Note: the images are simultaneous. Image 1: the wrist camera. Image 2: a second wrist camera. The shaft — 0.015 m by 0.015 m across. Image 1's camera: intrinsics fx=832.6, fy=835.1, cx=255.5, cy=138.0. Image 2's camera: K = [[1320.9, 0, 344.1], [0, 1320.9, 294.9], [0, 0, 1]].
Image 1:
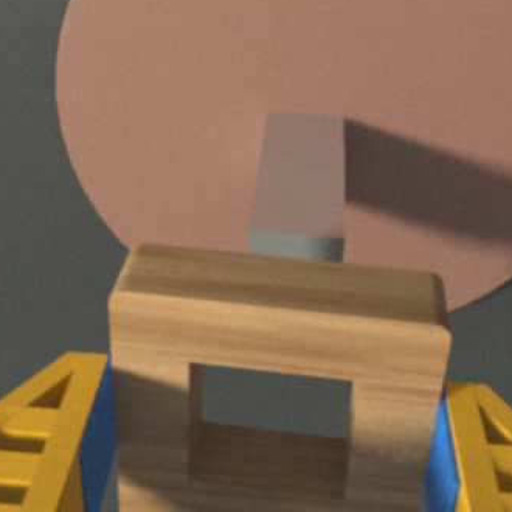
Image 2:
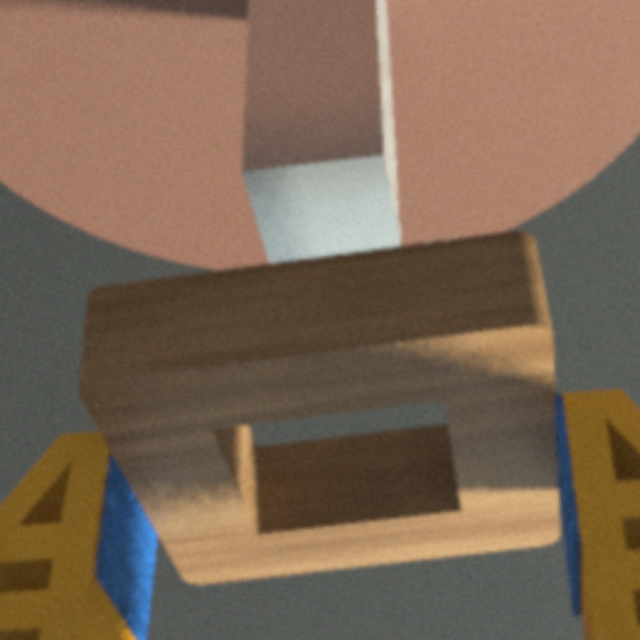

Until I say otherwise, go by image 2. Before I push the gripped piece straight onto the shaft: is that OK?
Yes. It's lined up and straight, so push it straight on.
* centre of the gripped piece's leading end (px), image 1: (277, 375)
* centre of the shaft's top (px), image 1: (293, 273)
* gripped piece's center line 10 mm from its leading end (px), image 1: (269, 432)
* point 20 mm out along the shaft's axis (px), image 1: (287, 363)
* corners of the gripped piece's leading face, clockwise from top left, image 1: (130, 239), (445, 271), (405, 493), (138, 460)
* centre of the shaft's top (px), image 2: (324, 211)
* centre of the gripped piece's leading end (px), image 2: (338, 381)
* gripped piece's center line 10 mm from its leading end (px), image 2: (343, 470)
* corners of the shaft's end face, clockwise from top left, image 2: (241, 172), (384, 155), (400, 248), (269, 262)
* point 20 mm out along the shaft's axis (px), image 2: (326, 362)
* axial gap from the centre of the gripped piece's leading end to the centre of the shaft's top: 22.4 mm
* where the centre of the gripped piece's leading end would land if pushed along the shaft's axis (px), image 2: (335, 209)
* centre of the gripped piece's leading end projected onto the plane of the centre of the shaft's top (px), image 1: (286, 272)
